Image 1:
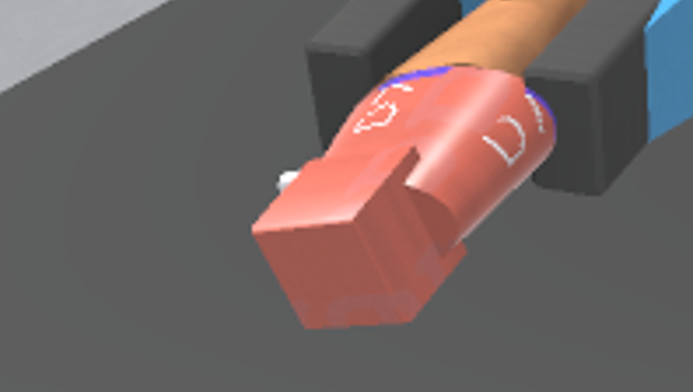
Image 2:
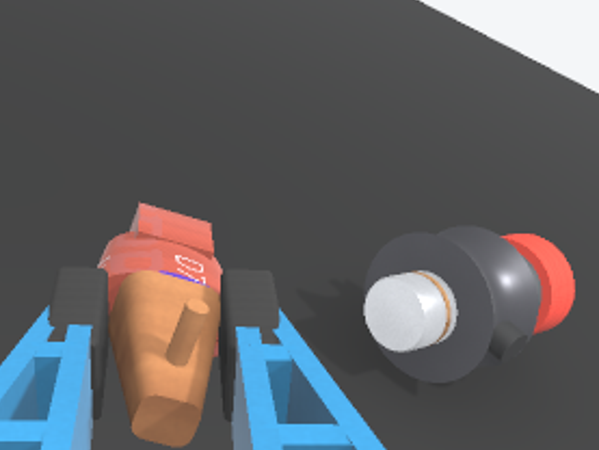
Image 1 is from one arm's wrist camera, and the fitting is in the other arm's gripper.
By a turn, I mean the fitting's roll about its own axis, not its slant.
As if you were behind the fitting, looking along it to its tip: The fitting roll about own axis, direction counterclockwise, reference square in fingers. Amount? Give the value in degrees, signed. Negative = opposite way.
-17
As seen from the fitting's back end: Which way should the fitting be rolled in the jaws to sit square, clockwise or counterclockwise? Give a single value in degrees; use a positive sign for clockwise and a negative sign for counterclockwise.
-17
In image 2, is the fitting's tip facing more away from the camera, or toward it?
away
